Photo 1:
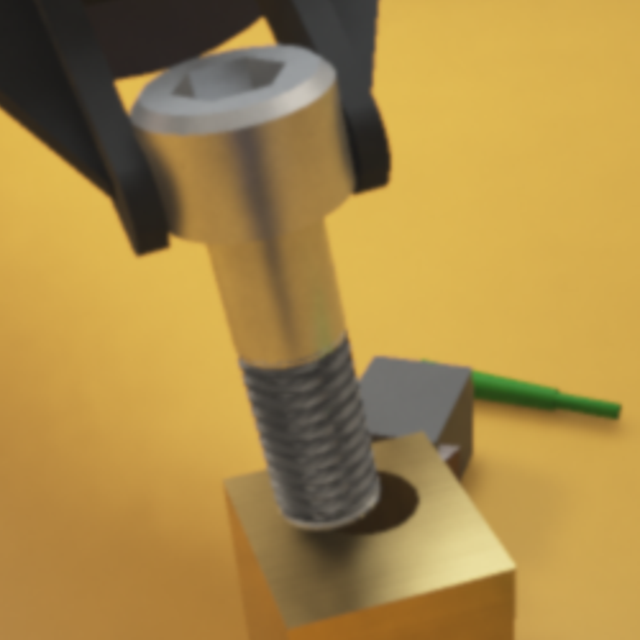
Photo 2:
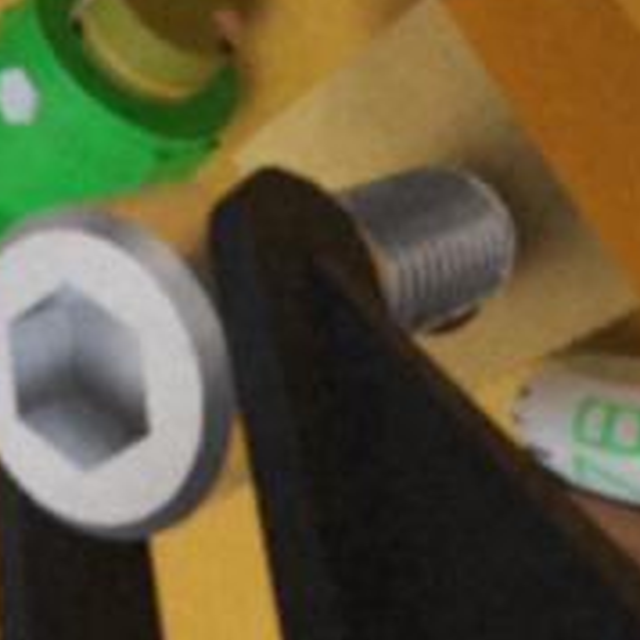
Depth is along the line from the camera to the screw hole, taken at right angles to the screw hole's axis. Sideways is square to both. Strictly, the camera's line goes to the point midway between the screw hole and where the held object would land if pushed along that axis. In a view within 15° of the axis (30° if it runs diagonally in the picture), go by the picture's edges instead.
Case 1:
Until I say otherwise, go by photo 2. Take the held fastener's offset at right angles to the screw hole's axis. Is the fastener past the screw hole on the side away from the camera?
No
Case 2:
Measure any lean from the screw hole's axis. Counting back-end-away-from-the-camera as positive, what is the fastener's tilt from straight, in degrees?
-6.3 degrees
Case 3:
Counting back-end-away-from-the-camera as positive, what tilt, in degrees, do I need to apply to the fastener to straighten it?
6.3 degrees
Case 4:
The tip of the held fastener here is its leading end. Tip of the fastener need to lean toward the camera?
Yes
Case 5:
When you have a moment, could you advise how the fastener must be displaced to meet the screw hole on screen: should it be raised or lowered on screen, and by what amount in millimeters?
Lowered, 2 mm
